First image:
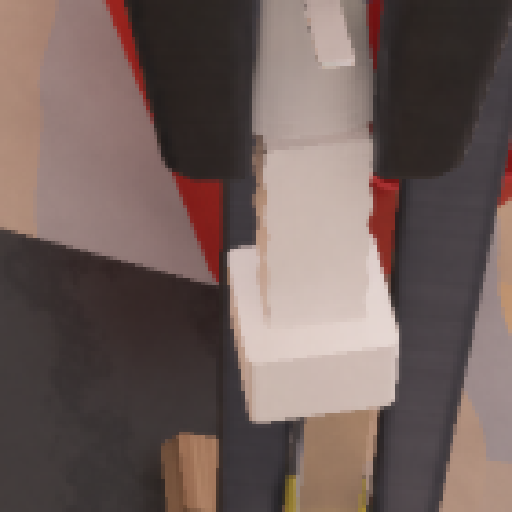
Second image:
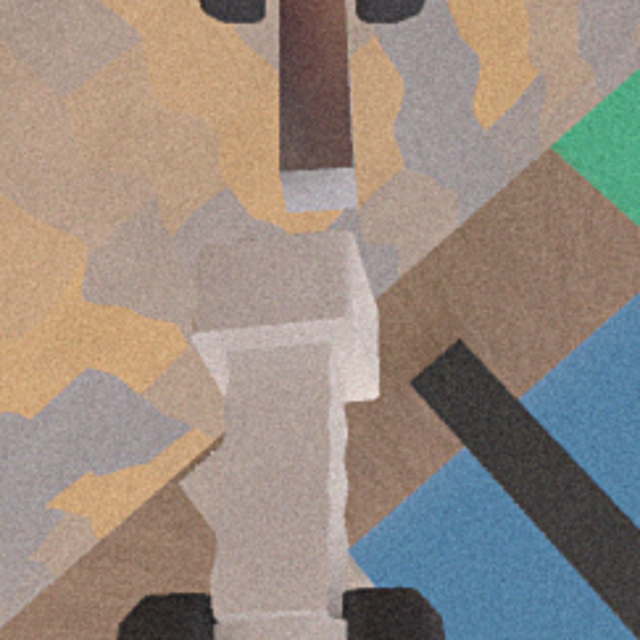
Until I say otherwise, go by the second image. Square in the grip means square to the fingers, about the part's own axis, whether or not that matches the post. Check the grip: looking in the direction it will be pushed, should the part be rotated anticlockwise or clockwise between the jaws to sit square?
It should be rotated clockwise between the jaws.
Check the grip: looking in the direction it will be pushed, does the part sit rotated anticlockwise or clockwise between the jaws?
It sits rotated anticlockwise between the jaws.
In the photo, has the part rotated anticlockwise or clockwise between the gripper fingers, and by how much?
It has rotated 8° anticlockwise between the fingers.
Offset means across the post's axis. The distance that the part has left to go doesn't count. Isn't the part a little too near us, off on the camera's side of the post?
No
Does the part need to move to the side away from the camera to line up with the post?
No
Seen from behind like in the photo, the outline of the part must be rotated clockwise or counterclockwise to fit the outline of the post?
clockwise
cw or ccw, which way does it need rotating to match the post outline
cw
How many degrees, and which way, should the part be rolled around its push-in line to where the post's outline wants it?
8° clockwise.
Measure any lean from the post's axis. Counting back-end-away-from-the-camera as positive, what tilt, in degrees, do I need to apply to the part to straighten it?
4 degrees
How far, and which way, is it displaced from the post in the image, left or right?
2 mm left
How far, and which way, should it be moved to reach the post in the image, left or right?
2 mm right
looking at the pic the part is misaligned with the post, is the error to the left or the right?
to the left
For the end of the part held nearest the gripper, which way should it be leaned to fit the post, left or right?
right
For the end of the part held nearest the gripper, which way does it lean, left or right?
left
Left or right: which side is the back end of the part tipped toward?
Left
